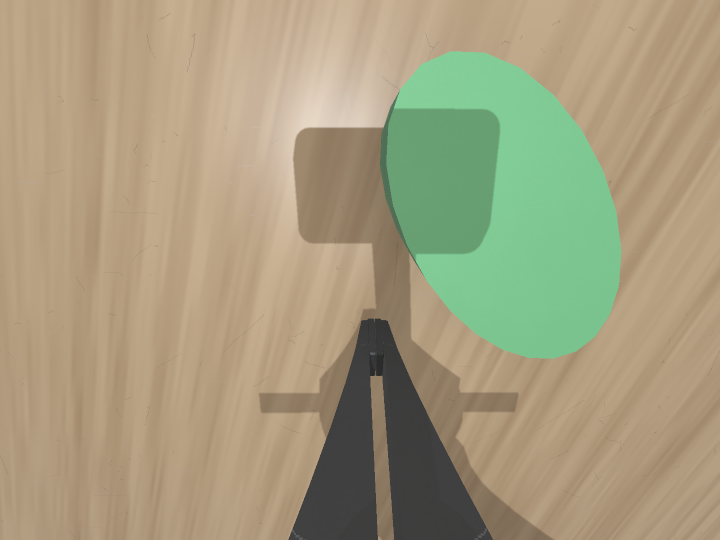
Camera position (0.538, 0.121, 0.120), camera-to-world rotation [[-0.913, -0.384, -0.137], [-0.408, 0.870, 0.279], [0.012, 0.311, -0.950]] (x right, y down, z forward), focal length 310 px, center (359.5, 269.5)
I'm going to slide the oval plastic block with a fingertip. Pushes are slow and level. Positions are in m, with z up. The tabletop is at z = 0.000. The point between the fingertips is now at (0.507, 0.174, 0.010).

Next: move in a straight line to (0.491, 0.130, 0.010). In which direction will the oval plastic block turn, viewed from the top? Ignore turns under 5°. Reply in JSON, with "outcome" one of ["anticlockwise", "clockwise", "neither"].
{"outcome": "neither"}

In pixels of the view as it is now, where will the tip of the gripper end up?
(463, 248)
